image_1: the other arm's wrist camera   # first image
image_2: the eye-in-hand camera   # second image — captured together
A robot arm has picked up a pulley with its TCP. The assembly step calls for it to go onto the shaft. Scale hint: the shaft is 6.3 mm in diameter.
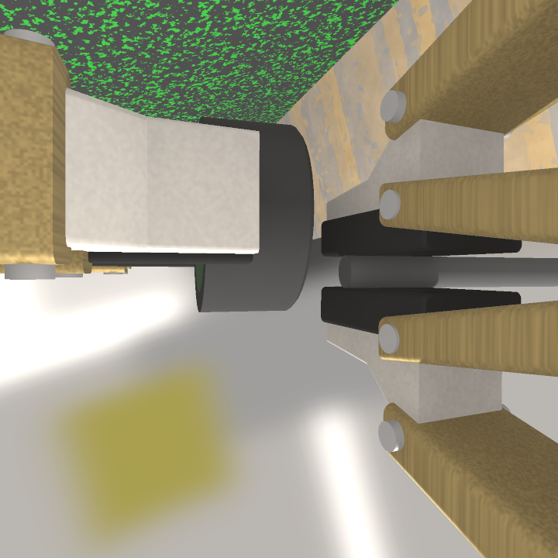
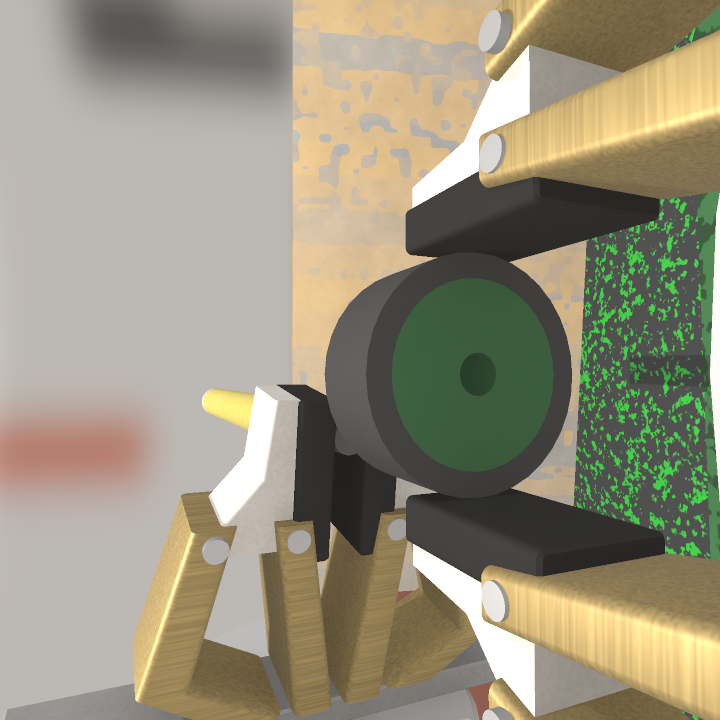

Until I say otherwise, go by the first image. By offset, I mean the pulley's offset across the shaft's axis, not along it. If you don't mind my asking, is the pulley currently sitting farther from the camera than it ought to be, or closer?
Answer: farther

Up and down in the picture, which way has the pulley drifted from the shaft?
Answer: Up
